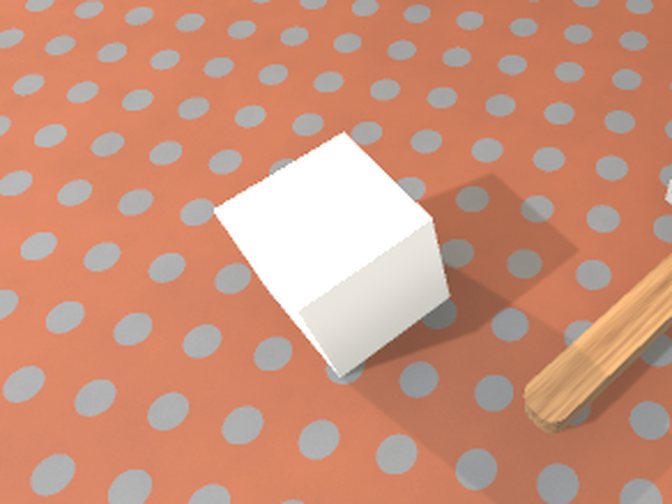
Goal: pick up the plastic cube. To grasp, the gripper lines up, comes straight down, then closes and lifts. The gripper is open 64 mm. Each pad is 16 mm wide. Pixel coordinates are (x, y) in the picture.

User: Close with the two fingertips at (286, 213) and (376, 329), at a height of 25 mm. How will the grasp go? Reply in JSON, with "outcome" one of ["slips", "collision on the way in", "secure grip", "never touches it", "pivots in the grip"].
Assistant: {"outcome": "secure grip"}
